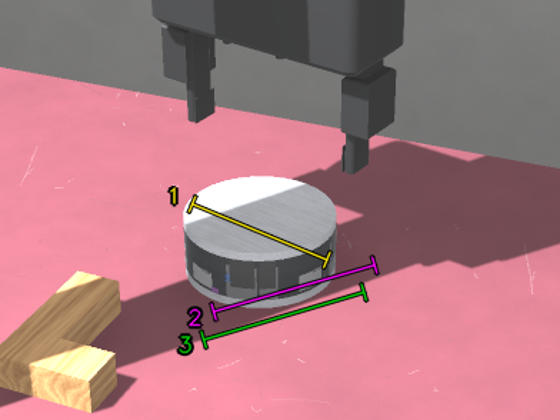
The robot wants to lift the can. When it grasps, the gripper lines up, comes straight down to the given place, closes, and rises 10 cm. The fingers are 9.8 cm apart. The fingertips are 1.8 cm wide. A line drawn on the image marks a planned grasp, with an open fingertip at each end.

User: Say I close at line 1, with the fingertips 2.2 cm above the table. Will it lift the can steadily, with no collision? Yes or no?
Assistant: Yes
